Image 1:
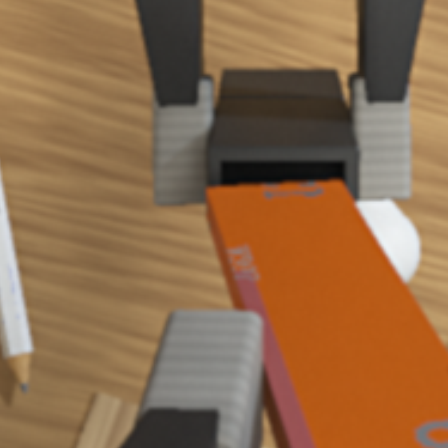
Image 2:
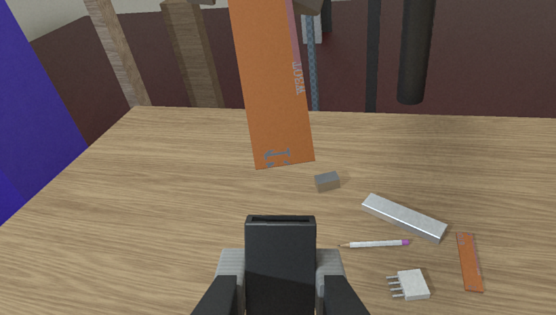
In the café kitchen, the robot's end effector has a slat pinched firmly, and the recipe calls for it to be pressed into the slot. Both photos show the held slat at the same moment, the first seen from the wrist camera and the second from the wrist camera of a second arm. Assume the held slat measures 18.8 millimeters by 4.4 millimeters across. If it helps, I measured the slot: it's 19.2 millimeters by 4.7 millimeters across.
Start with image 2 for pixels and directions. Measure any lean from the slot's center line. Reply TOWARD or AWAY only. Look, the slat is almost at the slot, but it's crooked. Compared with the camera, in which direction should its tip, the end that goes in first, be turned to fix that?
AWAY
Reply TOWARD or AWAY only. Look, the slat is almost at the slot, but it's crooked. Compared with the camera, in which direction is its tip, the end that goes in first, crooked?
TOWARD
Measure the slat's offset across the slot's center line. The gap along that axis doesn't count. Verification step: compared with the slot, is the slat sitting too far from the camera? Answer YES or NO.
NO
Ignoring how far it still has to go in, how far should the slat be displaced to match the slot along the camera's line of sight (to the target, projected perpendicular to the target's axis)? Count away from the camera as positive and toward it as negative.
+2.0 mm
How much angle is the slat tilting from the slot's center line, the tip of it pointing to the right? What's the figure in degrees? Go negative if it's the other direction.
9.1
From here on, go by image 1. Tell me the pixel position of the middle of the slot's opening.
(283, 175)
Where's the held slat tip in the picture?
(274, 199)
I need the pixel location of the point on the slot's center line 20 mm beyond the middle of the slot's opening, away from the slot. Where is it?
(285, 215)
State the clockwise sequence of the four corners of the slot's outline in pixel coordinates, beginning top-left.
(220, 160), (346, 160), (345, 190), (220, 190)
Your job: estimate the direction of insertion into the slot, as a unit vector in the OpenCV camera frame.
[-0.09, -0.11, 0.99]
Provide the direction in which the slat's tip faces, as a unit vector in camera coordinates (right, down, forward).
[-0.24, -0.18, 0.95]
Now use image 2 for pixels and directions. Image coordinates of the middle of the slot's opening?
(280, 219)
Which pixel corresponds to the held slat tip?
(285, 164)
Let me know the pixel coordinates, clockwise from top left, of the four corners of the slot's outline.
(252, 216), (309, 216), (309, 222), (251, 221)
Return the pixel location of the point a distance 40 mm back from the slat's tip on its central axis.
(265, 36)
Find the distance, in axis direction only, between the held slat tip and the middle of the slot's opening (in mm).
18.9 mm
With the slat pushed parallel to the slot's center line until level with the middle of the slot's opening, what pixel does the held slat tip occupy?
(285, 221)
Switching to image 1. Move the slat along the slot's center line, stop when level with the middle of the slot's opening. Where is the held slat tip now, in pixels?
(273, 163)
